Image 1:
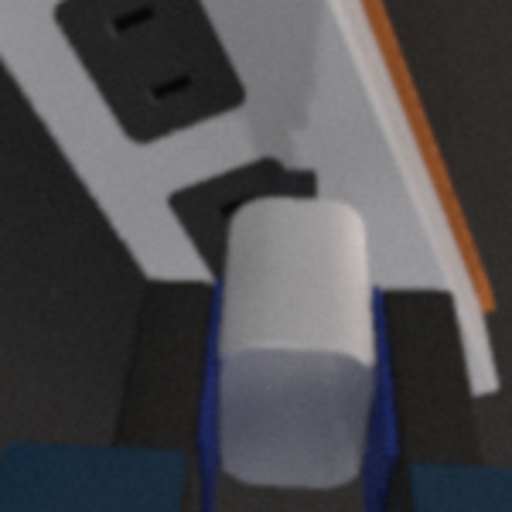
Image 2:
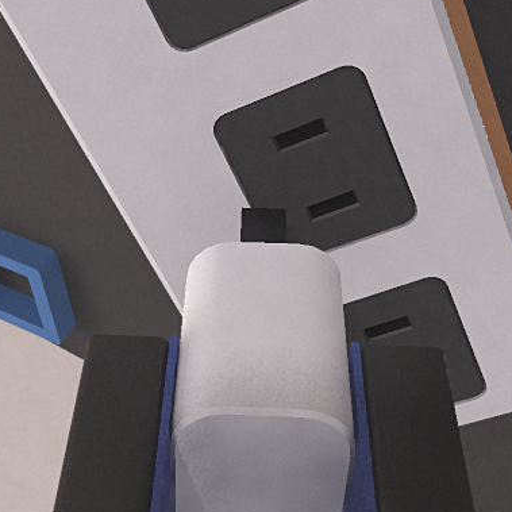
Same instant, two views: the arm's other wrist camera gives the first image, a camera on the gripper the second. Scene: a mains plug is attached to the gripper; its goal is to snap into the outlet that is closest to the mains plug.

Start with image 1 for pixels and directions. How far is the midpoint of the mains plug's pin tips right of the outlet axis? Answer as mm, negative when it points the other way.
+7
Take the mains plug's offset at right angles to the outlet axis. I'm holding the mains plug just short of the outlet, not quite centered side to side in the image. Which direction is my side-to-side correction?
Leftward.
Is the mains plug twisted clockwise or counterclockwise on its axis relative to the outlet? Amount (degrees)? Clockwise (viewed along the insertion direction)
25° clockwise
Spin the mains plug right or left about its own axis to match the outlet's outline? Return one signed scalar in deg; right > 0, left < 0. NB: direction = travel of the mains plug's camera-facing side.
-25
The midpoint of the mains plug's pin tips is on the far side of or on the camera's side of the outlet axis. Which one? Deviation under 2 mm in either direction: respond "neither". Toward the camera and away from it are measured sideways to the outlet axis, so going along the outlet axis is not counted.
Camera's side
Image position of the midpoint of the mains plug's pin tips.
[295, 203]
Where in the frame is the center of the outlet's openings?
[251, 233]
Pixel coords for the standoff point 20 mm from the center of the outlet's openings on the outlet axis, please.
[246, 306]
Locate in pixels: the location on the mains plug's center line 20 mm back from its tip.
[294, 278]
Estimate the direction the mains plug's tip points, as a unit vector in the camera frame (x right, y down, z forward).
[0.09, -0.65, 0.75]
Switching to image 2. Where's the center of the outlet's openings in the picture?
[317, 172]
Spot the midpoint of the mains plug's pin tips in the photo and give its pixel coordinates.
[261, 247]
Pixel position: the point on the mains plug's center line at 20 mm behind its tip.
[260, 333]
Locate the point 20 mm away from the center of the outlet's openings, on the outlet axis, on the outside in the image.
[322, 251]
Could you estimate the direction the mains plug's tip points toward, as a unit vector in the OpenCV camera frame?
[0.09, -0.65, 0.75]
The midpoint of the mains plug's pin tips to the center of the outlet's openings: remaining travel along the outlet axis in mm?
5 mm
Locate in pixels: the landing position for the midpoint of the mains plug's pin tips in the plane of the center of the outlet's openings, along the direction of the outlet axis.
[261, 230]
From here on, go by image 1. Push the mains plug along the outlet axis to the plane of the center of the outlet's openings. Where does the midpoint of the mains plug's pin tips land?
[295, 187]
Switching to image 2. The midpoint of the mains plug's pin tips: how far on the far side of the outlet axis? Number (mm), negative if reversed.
+10
